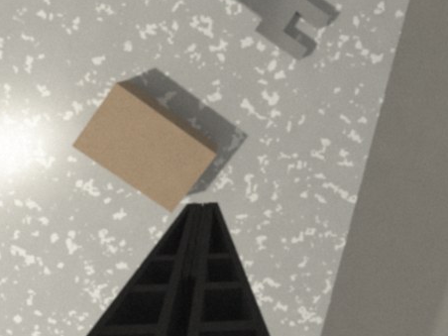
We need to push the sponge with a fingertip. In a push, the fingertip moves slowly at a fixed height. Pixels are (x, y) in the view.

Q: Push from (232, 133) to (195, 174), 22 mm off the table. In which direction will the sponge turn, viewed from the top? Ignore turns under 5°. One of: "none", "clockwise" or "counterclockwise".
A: clockwise
